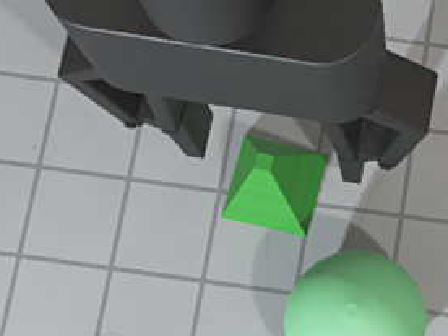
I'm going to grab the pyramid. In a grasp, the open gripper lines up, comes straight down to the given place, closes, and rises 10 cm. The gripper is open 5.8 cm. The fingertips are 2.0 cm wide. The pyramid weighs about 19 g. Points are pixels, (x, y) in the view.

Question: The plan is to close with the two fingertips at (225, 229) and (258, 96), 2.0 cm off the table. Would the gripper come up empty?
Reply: No.
